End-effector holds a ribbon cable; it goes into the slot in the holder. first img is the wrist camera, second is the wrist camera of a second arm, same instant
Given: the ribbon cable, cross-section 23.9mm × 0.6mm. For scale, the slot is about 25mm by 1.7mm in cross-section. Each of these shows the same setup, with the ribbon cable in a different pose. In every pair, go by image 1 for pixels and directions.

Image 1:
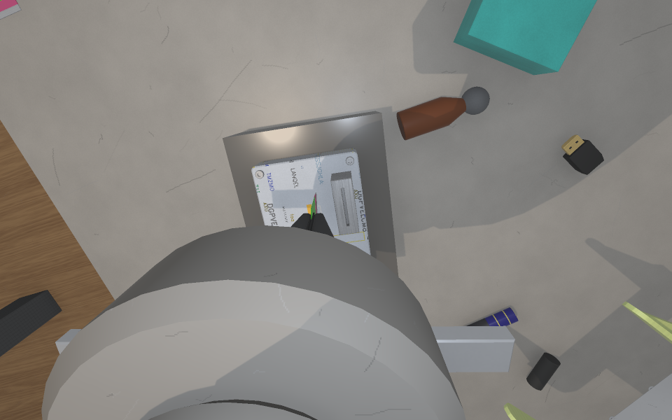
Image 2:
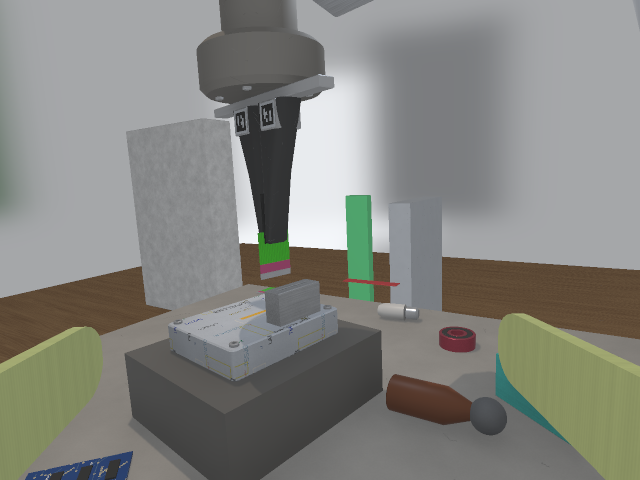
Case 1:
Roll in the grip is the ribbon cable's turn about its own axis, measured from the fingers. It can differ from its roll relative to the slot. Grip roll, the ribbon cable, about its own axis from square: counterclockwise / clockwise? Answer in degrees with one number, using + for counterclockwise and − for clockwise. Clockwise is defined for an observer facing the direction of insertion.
0

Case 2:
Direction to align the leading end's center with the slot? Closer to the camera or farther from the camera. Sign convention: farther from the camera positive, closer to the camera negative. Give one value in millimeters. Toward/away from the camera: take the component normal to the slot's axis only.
-3.0

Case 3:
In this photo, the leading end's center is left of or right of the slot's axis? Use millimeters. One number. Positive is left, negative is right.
17.3

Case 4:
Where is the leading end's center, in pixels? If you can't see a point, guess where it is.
(316, 211)

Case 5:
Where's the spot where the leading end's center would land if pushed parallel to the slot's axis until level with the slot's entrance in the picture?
(317, 209)

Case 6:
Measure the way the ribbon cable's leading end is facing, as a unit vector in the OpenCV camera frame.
[0.02, -0.33, 0.95]

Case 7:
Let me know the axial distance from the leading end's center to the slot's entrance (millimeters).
3.6 mm

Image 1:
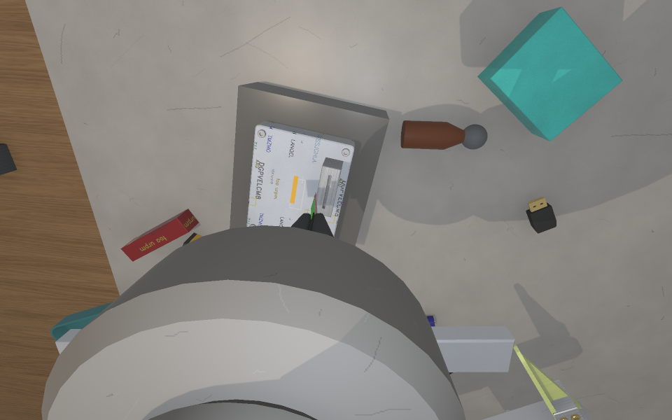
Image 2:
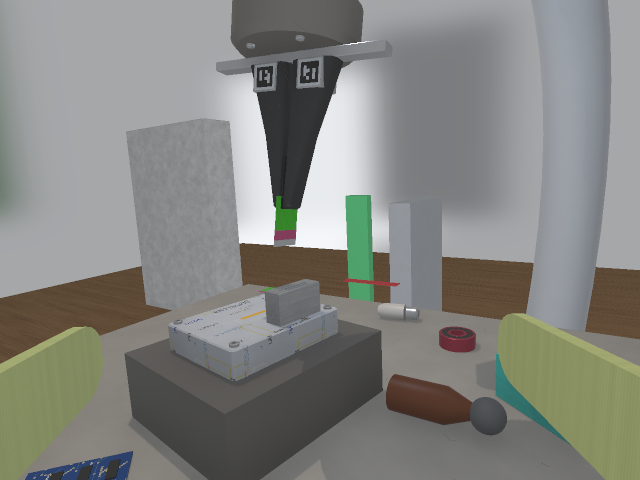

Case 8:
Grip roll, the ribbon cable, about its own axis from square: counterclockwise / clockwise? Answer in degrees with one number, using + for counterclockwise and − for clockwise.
0

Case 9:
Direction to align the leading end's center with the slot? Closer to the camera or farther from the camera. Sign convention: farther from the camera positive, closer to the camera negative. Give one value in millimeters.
-2.5

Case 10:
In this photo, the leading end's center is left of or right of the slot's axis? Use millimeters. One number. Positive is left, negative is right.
2.4

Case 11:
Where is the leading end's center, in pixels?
(316, 211)

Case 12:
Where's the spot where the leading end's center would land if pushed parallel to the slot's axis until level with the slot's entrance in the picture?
(322, 194)

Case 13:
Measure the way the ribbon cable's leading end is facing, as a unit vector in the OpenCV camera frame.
[0.02, -0.33, 0.95]

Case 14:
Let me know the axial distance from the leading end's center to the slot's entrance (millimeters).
26.5 mm

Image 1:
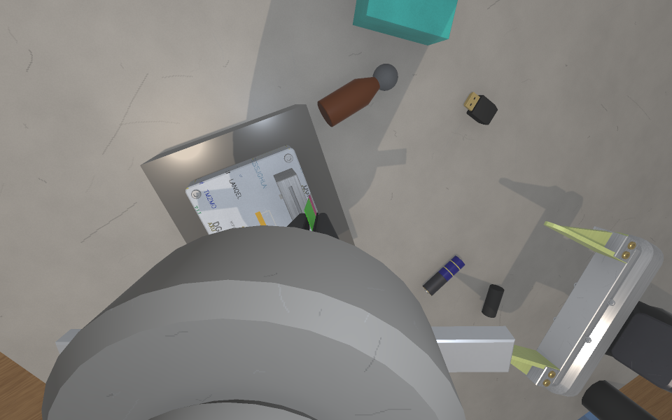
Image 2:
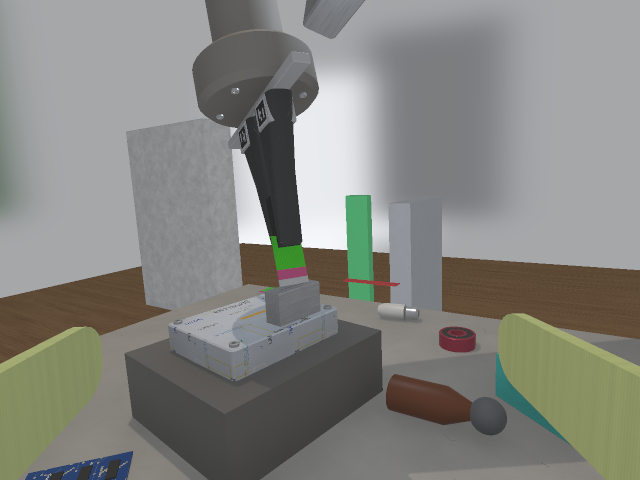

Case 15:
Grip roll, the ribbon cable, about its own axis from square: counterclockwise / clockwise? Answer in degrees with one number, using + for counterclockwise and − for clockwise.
17

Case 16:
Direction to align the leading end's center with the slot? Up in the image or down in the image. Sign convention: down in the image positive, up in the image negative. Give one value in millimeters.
-3.5

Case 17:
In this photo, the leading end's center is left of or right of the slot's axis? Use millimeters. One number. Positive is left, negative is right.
-11.1

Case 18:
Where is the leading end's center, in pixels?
(316, 211)

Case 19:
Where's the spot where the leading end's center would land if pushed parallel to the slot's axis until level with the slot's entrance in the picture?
(315, 209)

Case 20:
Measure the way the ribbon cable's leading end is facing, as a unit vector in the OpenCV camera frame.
[0.02, -0.33, 0.95]

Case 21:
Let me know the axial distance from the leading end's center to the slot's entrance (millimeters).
4.0 mm

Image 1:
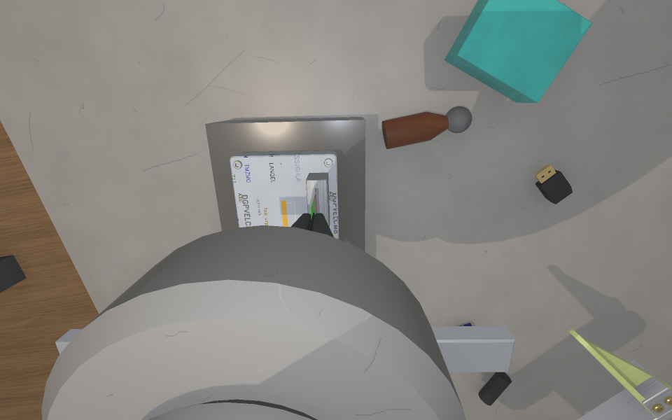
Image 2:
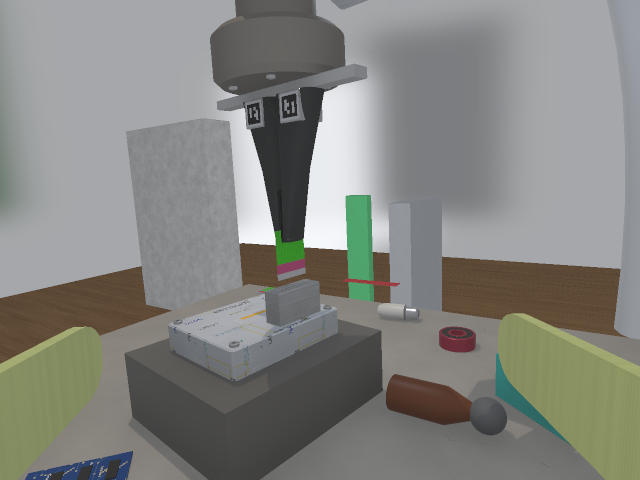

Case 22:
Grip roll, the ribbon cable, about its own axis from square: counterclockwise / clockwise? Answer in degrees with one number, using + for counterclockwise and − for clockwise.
0

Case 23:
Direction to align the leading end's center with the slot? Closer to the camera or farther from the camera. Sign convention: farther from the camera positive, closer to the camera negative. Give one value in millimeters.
0.0

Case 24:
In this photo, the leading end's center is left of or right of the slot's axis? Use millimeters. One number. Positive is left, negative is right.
0.0

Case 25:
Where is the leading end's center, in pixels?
(316, 211)

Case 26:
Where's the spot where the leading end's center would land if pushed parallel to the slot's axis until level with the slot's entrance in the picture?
(317, 207)

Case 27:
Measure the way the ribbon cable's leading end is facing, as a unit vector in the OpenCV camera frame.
[0.02, -0.33, 0.95]

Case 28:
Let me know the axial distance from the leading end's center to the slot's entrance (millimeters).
5.9 mm
